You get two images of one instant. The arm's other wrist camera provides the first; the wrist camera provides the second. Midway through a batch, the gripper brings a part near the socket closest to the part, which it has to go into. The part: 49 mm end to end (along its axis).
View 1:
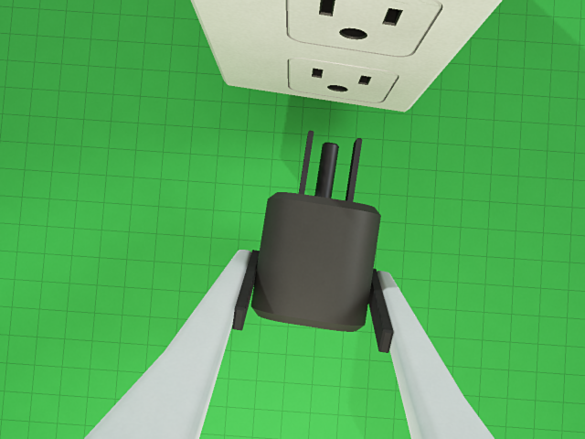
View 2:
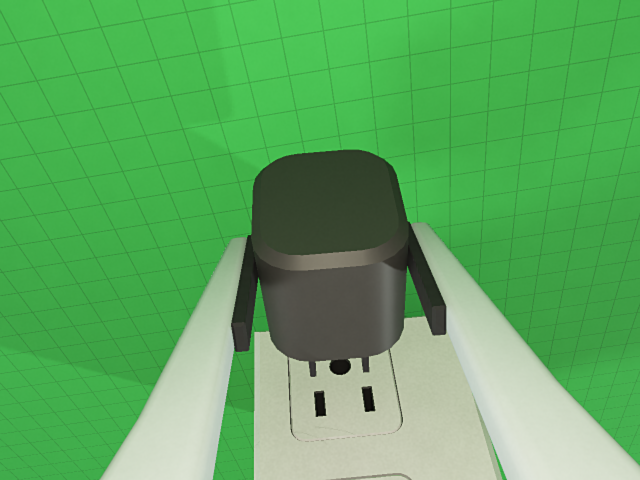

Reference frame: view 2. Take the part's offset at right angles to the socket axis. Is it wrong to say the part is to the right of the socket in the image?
Yes
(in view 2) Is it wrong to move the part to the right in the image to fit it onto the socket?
No
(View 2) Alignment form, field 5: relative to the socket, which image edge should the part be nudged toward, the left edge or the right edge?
Right edge
